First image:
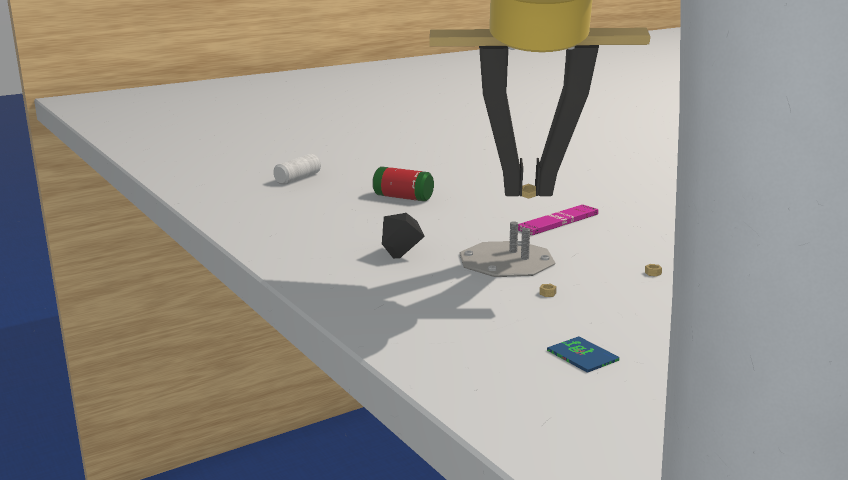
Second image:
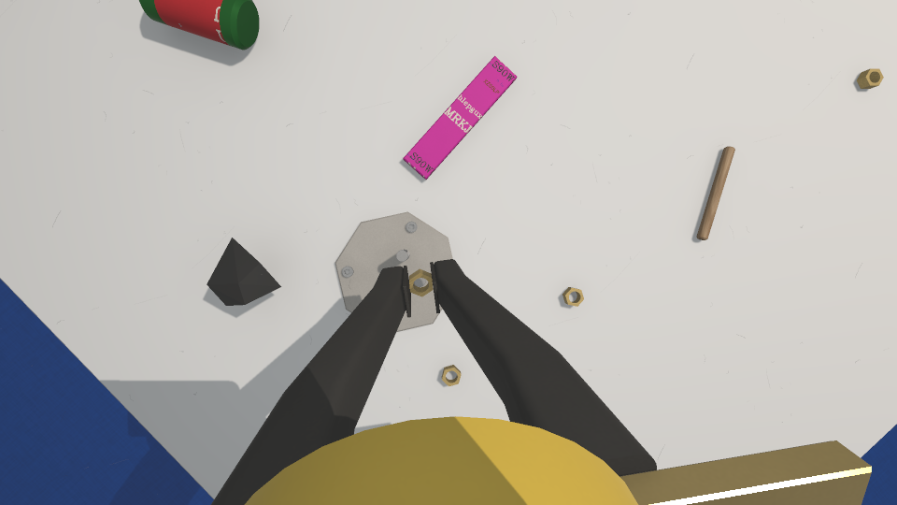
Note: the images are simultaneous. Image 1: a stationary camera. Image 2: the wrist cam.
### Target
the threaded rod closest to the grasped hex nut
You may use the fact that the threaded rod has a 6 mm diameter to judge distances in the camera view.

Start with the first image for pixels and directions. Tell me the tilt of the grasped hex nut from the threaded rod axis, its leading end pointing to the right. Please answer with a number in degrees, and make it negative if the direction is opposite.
-1.5
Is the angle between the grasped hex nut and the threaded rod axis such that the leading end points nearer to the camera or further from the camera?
Further
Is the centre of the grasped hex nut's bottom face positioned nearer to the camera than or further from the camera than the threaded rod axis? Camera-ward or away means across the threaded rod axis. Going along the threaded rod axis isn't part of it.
Further
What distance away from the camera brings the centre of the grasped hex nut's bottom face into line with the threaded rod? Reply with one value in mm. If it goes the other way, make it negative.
-2.7
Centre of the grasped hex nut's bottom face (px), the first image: (528, 194)
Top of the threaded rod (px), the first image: (525, 229)
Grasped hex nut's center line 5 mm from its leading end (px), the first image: (528, 188)
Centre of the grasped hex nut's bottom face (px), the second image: (420, 280)
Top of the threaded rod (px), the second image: (419, 281)
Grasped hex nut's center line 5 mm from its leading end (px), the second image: (421, 285)
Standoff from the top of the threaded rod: 24.2 mm
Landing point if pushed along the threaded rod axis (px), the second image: (421, 275)
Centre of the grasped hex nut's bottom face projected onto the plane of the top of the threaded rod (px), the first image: (527, 227)
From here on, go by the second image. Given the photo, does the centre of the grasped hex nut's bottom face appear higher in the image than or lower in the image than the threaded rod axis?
Higher
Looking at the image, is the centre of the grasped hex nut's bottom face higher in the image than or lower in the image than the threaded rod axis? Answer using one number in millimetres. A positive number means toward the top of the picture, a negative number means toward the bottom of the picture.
2.7
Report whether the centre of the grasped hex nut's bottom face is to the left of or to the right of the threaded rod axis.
Right
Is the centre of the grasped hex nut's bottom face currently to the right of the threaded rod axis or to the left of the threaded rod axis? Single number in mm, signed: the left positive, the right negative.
-0.8
